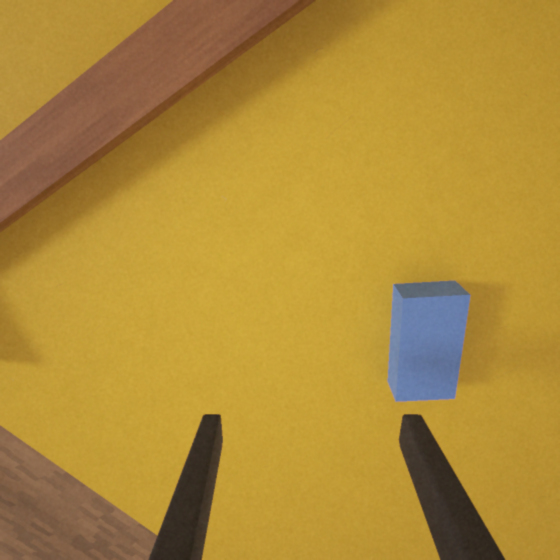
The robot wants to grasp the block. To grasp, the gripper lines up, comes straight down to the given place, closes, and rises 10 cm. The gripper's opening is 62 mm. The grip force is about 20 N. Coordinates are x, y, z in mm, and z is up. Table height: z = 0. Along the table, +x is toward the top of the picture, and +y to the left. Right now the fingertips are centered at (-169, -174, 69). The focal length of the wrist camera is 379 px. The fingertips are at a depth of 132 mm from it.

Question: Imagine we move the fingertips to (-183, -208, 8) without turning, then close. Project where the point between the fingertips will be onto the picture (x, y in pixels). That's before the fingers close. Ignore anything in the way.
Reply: (367, 357)

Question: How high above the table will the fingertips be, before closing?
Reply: 8 mm

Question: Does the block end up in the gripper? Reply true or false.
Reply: false

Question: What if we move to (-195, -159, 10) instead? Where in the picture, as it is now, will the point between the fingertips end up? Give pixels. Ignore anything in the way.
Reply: (271, 379)

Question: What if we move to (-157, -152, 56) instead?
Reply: (248, 375)

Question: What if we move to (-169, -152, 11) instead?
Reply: (256, 337)

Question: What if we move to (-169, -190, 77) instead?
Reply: (358, 444)

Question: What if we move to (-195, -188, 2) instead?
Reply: (326, 370)
